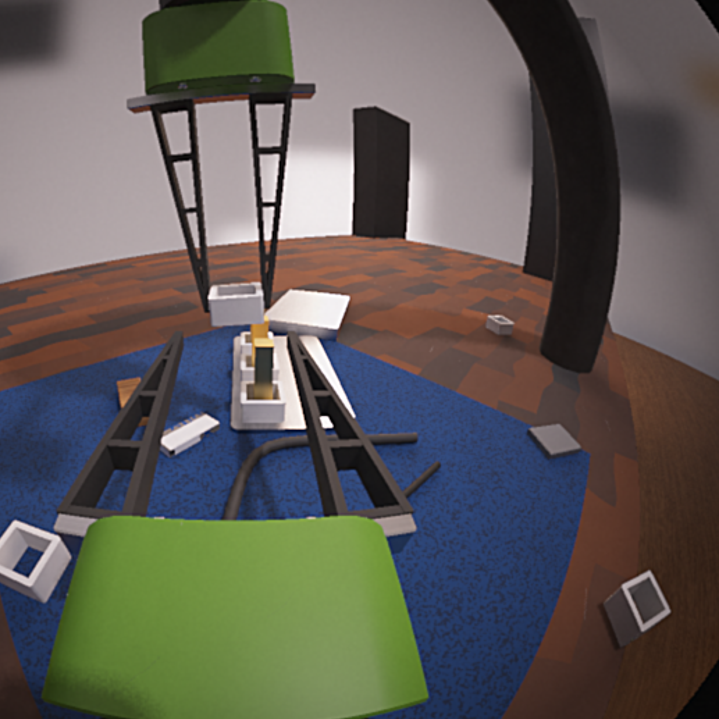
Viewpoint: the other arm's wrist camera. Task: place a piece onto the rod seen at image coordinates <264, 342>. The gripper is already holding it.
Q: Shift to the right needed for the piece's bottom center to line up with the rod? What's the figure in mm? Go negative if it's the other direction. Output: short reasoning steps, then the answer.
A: Bottom at (237, 316), rod at (264, 342)
Gap along the axis ≈ 20.4 mm
Pushed straight on, it lands at (238, 350)
Its miss has a component of 25.8 px to the left
Scale that way ≈ 1.7 px/mm
Offset = 25.8 / 1.7 = 15.2 mm
Answer: 15.2

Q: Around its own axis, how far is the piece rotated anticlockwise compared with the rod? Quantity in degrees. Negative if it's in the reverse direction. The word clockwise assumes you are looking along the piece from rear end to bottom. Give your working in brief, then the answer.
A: Across its bottom, its midline runs from (213, 318) to (262, 315)
Matched to the rod, that would run from (213, 318) to (262, 315)
So it's rolled about 0°
Answer: 0

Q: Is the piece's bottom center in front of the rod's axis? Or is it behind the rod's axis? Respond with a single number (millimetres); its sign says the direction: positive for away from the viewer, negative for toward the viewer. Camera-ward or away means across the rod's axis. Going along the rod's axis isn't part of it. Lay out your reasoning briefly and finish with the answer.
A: Bottom at (237, 316), rod at (264, 342)
Gap along the axis ≈ 20.4 mm
Pushed straight on, it lands at (238, 350)
Its miss has a component of 7.9 px toward the viewer
Scale that way ≈ 0.69 px/mm
Offset = 7.9 / 0.69 = 11.4 mm
Answer: -11.4

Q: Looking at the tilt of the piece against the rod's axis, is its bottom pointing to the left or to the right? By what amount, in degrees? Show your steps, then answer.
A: Bottom at (237, 316)
10 mm back along its center line: (236, 299)
If it were straight, that would be at (237, 299)
The difference has a component of 1.1 px to the left
At about 1.84 px/mm, that's 1.1 / 1.84 = 0.6 mm
Its rear end leans asin(0.6 / 10) = 3° that way, so its bottom points to the right
Answer: Right, 3°
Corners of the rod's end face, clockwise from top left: (254, 338), (272, 338), (274, 346), (254, 346)
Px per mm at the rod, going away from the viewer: 0.7
